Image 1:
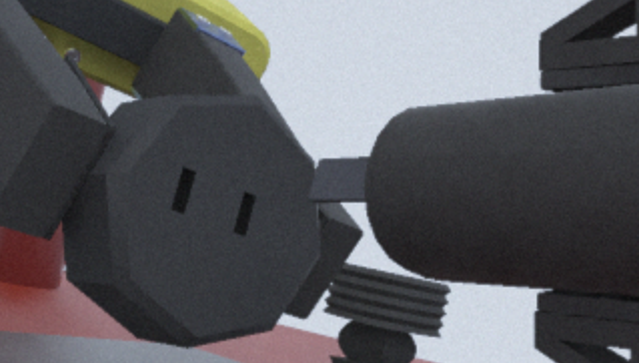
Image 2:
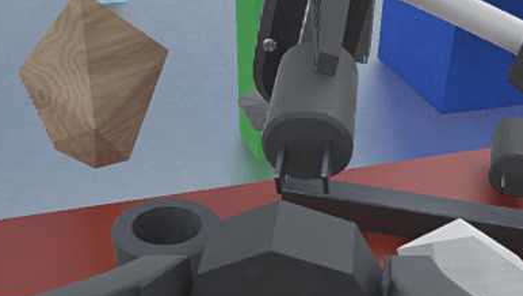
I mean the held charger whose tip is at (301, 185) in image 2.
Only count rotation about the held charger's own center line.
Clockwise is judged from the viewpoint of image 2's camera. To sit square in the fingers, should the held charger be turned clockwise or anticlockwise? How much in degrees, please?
Clockwise, 19 degrees
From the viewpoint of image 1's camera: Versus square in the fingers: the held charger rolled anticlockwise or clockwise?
Clockwise
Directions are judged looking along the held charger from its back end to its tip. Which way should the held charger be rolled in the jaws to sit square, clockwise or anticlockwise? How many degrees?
Anticlockwise, 19 degrees
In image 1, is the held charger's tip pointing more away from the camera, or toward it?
Away
